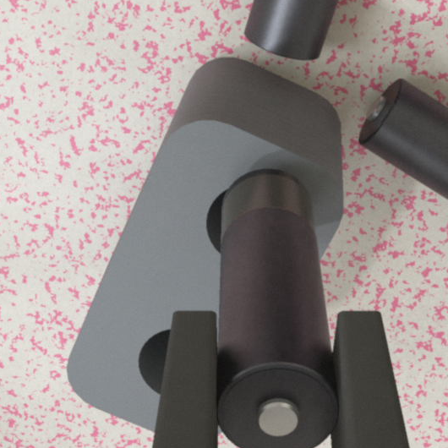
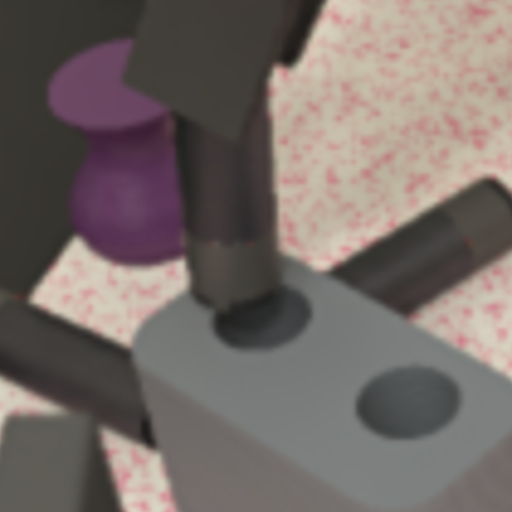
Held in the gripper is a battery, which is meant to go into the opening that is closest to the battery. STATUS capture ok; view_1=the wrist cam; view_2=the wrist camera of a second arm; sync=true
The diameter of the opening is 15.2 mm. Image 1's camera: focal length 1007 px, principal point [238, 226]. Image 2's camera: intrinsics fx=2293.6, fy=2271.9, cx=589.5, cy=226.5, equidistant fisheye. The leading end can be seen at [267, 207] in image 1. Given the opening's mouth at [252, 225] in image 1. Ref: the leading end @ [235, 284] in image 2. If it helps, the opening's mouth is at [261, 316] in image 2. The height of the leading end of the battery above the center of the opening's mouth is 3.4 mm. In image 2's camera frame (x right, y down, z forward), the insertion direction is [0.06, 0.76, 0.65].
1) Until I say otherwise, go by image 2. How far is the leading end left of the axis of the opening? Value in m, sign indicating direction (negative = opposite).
0.0029
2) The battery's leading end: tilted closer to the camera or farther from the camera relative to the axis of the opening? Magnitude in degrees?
Closer, 2.0°
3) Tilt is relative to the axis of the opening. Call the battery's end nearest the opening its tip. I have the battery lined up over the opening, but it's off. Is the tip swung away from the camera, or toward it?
Toward the camera.
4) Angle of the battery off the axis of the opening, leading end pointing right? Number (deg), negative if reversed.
-5.6
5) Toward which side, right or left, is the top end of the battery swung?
right
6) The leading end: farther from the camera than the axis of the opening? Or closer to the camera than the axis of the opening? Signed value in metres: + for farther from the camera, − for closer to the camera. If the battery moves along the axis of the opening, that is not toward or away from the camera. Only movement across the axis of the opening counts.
0.0046
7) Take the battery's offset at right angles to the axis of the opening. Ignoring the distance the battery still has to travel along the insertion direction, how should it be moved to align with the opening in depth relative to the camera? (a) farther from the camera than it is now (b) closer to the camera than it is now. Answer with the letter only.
b
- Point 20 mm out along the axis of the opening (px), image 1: [243, 284]
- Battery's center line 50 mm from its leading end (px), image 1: [277, 413]
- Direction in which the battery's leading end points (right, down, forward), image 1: [0.00, -0.49, 0.87]
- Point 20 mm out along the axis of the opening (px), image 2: [241, 216]
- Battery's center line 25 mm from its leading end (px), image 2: [224, 150]
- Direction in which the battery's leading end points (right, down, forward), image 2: [-0.03, 0.80, 0.60]
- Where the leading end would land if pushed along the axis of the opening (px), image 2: [239, 301]
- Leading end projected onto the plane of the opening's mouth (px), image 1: [268, 199]
